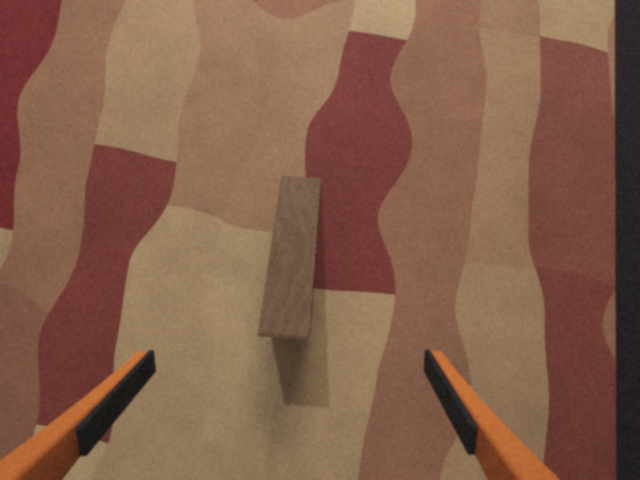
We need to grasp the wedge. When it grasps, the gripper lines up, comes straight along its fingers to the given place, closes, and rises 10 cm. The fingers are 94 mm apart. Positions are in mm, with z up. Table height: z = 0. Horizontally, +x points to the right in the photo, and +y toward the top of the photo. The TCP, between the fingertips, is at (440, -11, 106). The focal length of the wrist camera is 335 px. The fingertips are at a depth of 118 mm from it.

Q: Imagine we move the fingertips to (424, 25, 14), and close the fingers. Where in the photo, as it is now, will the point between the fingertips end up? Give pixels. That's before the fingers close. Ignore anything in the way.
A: (278, 272)

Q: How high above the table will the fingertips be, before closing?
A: 14 mm

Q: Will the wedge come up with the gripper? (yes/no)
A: yes
